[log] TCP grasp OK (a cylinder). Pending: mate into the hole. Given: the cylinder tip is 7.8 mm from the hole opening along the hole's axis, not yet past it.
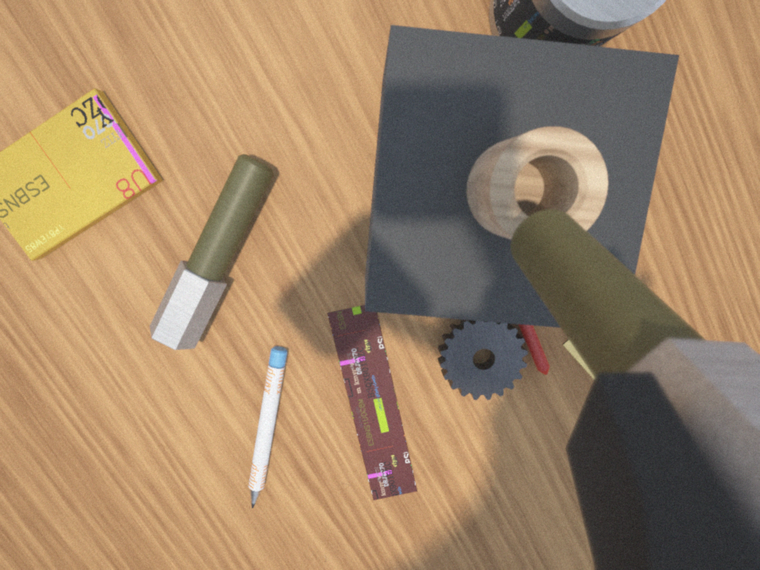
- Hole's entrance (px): [548, 188]
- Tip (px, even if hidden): [541, 238]
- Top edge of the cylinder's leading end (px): [550, 213]
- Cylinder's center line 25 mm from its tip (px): [579, 282]
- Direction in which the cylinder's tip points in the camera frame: [-0.05, -0.50, 0.86]
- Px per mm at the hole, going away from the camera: 3.4
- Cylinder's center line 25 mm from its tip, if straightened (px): [580, 248]
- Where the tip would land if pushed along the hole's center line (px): [532, 235]
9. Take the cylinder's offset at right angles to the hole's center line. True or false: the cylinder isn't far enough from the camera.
True
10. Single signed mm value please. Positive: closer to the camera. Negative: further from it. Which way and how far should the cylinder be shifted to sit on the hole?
-2.4
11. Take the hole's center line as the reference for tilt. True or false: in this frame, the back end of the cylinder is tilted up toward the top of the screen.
False
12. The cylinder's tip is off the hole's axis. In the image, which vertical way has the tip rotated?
Up
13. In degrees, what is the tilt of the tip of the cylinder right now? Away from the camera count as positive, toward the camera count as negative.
-4.5°
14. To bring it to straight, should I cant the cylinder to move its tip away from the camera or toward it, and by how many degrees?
Tip away from the camera, 4.5°
